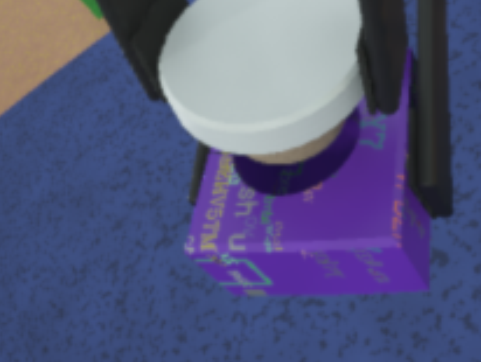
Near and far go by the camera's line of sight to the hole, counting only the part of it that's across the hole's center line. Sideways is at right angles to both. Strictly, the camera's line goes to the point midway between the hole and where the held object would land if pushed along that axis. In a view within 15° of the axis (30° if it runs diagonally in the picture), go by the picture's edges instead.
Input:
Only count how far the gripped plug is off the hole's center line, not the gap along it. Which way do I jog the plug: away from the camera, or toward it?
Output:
toward

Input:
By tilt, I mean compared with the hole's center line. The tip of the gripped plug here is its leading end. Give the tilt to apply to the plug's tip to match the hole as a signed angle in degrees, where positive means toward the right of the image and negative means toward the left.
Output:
+7°

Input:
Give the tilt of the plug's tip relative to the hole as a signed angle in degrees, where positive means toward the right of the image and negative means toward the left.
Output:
-7°

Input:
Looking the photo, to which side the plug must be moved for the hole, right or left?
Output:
Left

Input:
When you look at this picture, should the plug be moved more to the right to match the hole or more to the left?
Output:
left

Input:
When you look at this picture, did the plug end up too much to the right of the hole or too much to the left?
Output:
right

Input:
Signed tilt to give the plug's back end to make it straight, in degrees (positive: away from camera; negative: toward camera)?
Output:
+7°
